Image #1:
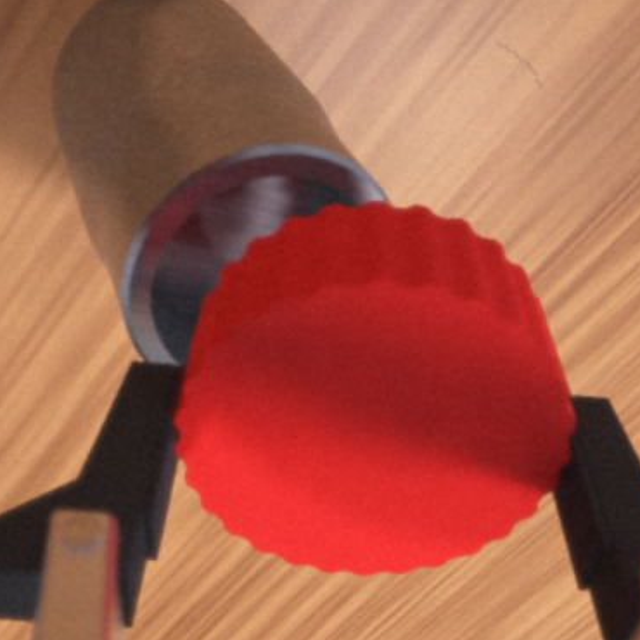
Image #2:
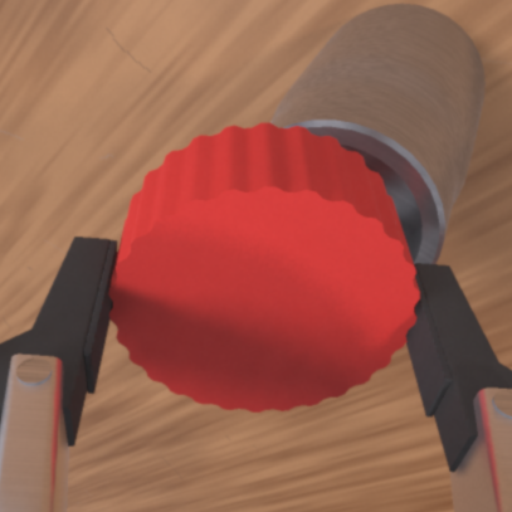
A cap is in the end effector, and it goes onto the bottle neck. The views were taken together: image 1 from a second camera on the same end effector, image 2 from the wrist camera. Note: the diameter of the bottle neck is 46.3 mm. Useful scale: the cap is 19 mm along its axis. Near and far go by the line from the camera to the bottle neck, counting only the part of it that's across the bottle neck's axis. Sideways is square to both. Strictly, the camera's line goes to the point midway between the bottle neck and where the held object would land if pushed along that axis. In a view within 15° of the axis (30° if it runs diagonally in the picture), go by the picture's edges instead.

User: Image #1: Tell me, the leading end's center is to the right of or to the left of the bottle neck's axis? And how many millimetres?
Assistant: 7.0 mm right
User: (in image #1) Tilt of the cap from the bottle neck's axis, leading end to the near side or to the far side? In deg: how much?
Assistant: 11° to the far side
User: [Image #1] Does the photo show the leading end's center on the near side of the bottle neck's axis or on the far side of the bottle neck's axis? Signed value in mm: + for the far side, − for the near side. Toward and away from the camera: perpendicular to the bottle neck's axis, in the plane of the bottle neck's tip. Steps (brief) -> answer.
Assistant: Image #1: leading end at (368, 365), bottle neck at (270, 292)
Image #2: leading end at (259, 249), bottle neck at (328, 227)
Let g be the gap along the axis, d the offset away from image #1's camera, and s the offset to the right in image #1
s ≈ 7.0 mm
In image #1 it looks 16.3 mm out along the axis: 0.6 g + 0.8 d - 0.04 s = 16.3
In image #2 it looks 9.2 mm out along the axis: 0.57 g - 0.63 d + 0.53 s = 9.2
Solving: g = 17.8 mm, d = 7.4 mm
Answer: 7.4
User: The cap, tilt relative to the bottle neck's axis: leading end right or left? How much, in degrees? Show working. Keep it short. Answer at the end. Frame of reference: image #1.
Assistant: Leading end at (368, 365)
10 mm back along its center line: (369, 408)
If it were straight, that would be at (395, 407)
The difference has a component of 22.1 px left
At about 7.18 px/mm, that's 22.1 / 7.18 = 3.1 mm
Its back end leans asin(3.1 / 10) = 18° that way, so its leading end points right
Answer: 18° right
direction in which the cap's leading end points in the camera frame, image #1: [0.03, -0.69, 0.72]
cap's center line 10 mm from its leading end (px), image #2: (260, 283)
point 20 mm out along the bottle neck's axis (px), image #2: (301, 282)
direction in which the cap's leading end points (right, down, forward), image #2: [0.03, -0.69, 0.72]
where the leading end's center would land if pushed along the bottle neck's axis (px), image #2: (287, 203)
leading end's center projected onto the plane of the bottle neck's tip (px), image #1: (326, 300)
